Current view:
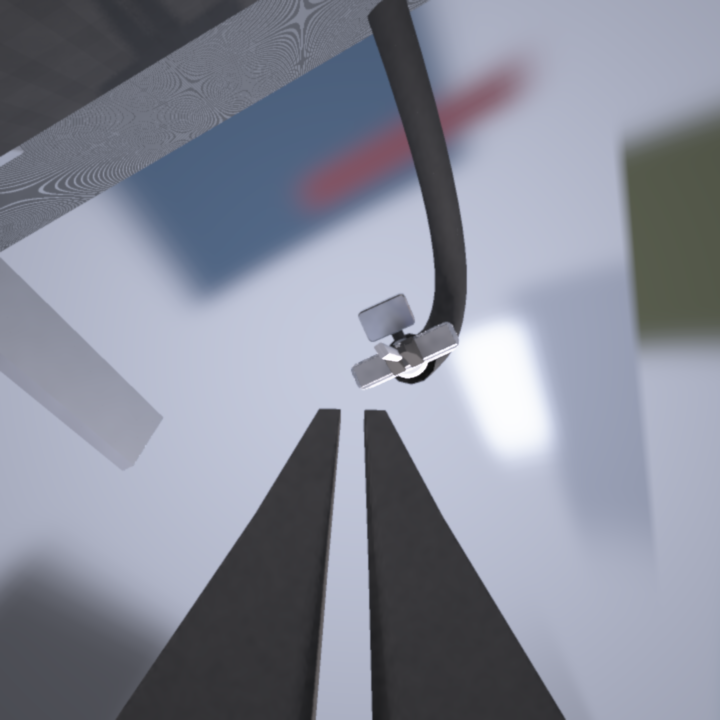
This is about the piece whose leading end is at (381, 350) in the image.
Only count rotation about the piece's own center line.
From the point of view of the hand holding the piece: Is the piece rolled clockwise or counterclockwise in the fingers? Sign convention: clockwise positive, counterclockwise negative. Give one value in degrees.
8
